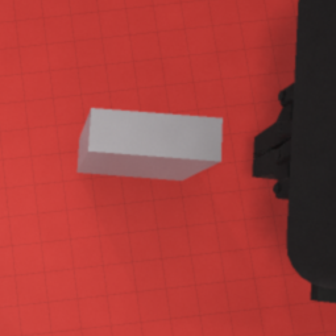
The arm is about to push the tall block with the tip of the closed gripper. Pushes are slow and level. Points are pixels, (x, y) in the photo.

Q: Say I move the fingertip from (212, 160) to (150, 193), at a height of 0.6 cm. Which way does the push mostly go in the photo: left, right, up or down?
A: left

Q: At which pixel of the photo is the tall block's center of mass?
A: (141, 148)

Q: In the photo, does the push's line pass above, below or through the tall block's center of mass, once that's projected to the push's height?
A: Below it

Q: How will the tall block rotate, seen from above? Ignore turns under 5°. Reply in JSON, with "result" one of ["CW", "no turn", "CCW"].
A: {"result": "CW"}
